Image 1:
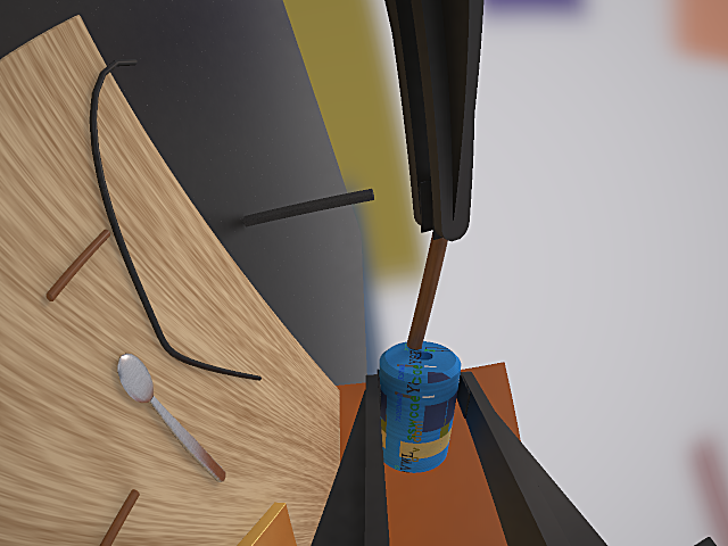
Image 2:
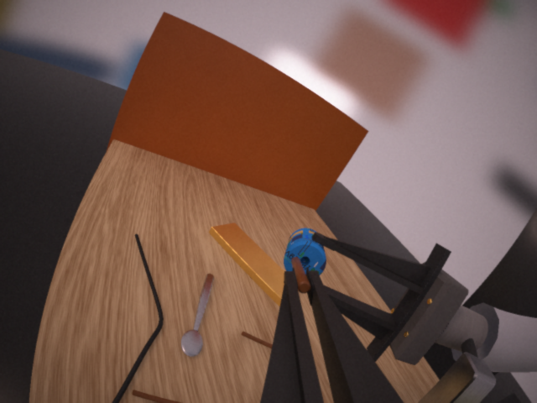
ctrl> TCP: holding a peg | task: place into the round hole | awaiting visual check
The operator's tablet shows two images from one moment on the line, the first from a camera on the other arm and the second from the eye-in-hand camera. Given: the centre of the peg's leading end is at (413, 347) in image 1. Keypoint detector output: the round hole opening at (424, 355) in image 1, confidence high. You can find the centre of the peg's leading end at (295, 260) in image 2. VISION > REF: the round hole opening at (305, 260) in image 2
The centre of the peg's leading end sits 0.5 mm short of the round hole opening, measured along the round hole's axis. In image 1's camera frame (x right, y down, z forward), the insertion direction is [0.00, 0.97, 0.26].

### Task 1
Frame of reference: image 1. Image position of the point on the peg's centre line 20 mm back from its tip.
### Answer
(424, 303)
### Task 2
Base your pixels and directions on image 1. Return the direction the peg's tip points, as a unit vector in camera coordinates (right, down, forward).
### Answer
[-0.17, 0.94, 0.28]
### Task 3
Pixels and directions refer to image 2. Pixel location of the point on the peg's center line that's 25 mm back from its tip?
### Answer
(297, 268)
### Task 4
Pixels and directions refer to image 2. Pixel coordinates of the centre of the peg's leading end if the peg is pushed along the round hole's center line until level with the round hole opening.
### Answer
(295, 260)
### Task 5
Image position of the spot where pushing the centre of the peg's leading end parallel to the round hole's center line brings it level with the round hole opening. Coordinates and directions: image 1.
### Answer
(413, 348)
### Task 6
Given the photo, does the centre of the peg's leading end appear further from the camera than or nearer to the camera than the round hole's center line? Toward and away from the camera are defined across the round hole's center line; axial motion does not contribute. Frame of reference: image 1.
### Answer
further
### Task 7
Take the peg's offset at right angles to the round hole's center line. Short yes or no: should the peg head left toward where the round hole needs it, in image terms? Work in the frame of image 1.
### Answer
No
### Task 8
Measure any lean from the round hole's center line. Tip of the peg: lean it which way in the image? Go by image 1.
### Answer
Right
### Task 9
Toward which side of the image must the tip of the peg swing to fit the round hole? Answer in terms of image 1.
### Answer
Right
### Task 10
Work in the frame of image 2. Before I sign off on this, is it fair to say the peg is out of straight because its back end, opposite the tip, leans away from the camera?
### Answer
No
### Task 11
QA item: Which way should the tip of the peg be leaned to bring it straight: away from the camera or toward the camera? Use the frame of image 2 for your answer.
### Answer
The tip should be leaned 8° toward the camera.
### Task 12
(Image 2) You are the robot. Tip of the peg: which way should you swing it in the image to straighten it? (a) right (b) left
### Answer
a
